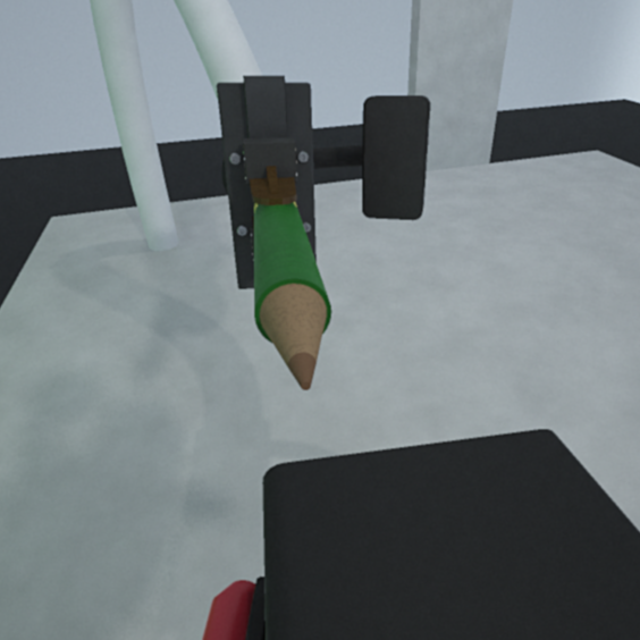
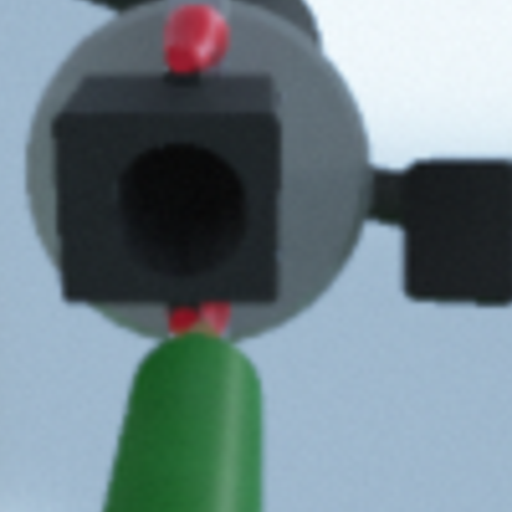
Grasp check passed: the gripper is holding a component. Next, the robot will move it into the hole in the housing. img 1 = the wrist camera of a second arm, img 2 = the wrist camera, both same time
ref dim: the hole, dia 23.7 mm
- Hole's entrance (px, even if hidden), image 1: [409, 544]
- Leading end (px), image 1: [305, 386]
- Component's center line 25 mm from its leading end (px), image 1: [294, 321]
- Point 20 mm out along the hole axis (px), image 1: [373, 438]
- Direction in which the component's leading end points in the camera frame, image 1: [0.18, 0.41, -0.89]
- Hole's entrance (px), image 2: [179, 211]
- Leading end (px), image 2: [204, 324]
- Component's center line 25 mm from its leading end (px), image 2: [197, 385]
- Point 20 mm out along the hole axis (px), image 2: [173, 243]
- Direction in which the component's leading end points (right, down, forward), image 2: [0.00, -0.35, 0.94]
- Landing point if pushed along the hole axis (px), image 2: [210, 268]
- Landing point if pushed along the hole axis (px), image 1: [330, 528]

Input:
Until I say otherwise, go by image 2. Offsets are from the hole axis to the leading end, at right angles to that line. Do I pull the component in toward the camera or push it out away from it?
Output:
Pull it in toward the camera, 9.1 mm.

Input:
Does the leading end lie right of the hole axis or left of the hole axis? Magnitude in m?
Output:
0.0066 m right

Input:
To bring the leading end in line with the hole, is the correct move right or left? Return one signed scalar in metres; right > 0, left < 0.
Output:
-0.0066
